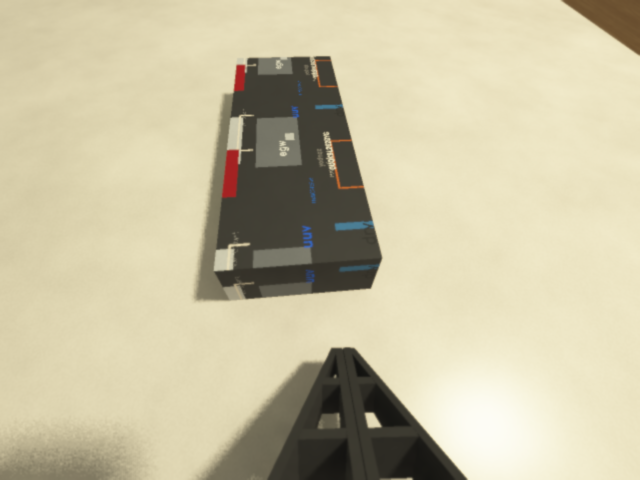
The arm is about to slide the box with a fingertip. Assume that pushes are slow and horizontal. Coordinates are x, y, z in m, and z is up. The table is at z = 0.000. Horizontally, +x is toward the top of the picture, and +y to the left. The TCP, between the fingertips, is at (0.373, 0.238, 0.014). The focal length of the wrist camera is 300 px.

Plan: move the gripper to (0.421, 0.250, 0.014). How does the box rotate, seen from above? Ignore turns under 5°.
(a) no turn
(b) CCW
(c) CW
a

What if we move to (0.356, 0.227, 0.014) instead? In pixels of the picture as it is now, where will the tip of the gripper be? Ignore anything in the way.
(385, 420)
